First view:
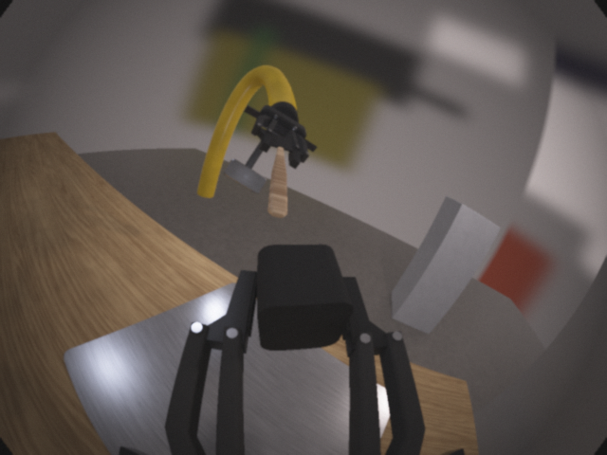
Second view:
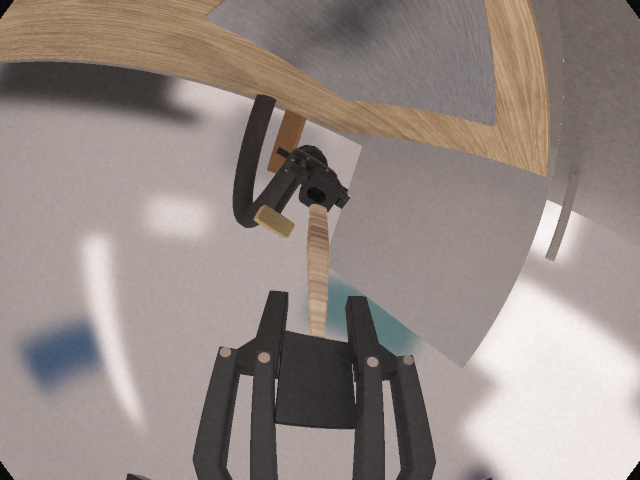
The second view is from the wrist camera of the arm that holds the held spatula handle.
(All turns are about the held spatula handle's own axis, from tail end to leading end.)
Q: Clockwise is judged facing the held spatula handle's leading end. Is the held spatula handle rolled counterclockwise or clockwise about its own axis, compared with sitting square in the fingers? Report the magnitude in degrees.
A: counterclockwise, 15°

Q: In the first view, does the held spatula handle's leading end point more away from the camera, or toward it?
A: toward

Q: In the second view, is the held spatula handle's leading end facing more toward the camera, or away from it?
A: away

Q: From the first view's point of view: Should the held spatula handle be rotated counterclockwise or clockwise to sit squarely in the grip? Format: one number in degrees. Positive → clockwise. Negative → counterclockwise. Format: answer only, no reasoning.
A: 15

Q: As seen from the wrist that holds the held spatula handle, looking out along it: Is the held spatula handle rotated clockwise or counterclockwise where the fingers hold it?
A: clockwise
